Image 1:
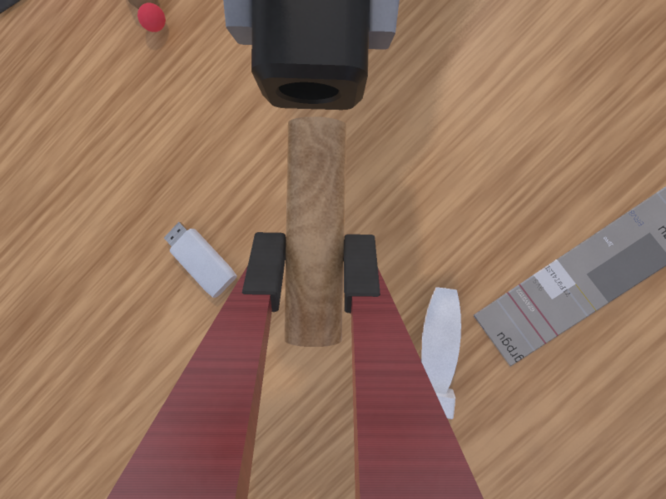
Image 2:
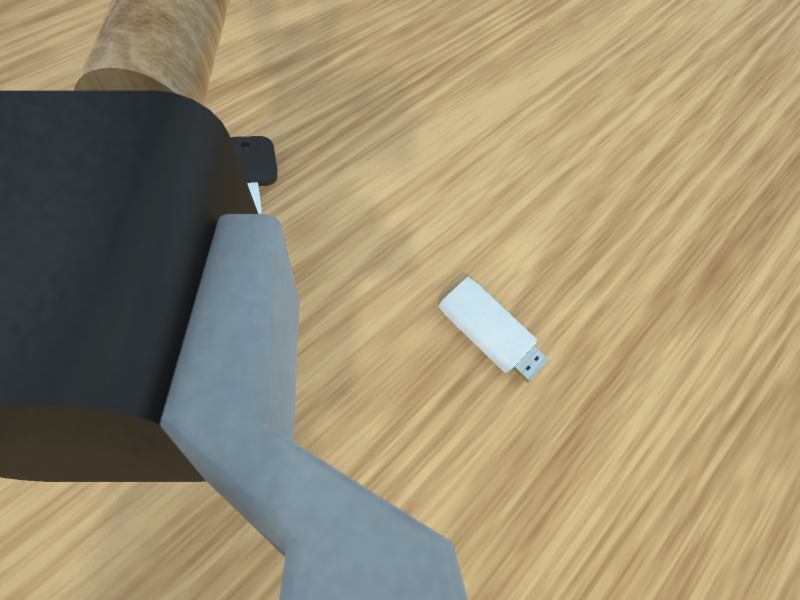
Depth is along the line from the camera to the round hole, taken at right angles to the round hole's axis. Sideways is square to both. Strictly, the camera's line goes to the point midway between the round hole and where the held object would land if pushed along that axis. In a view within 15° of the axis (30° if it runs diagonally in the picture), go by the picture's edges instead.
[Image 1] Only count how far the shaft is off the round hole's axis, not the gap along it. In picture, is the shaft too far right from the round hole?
Yes

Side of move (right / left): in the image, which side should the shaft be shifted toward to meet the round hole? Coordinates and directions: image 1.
Left
